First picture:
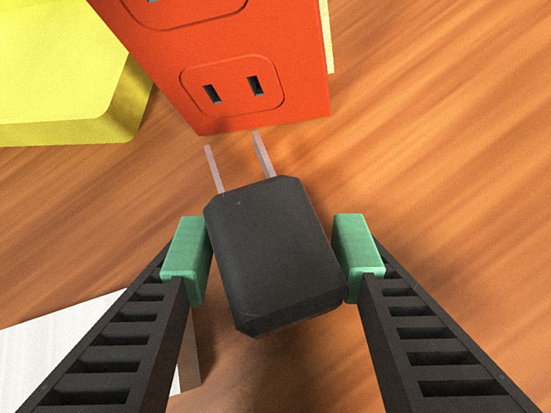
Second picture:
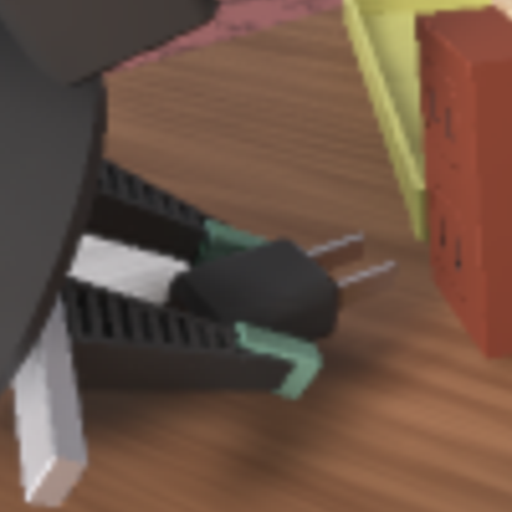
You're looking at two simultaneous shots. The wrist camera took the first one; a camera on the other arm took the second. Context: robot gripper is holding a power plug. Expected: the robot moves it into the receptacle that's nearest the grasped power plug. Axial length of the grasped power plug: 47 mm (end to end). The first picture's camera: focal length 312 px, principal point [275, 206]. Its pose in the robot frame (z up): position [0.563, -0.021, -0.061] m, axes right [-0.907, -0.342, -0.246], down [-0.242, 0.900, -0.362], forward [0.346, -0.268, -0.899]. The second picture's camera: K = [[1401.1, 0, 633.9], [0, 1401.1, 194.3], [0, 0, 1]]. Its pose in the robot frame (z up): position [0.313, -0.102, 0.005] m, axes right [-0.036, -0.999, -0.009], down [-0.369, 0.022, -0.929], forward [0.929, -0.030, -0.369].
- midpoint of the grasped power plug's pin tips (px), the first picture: [232, 144]
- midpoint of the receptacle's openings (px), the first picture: [233, 90]
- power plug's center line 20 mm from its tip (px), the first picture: [256, 209]
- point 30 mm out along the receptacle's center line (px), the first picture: [227, 188]
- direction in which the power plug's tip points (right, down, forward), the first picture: [-0.34, -0.85, 0.41]
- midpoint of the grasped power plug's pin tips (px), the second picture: [378, 259]
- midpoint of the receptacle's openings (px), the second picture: [449, 243]
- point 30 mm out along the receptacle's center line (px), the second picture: [319, 264]
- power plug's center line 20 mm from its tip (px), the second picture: [301, 287]
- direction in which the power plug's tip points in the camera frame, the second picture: [0.73, -0.28, 0.62]
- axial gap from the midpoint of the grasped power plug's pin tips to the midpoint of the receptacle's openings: 16.7 mm
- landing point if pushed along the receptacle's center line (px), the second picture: [449, 247]
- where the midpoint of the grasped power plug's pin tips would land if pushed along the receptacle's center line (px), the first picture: [235, 93]
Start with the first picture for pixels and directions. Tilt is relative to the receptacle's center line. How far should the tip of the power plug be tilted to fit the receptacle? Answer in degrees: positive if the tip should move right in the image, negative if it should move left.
+19°
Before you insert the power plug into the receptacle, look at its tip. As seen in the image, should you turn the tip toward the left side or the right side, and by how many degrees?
The right side, 19 degrees
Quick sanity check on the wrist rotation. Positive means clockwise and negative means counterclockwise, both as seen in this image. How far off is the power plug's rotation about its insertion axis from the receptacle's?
15°
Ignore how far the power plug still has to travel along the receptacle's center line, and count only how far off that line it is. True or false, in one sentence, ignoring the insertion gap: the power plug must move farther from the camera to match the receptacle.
False, it must not move farther from the camera.
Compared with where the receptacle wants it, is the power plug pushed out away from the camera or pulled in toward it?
Pushed out
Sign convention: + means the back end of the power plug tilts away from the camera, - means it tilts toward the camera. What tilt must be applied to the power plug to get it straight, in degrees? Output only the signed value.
+7
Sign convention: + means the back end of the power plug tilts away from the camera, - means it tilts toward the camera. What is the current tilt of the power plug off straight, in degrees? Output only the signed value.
-7
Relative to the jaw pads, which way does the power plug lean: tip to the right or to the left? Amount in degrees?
19° left
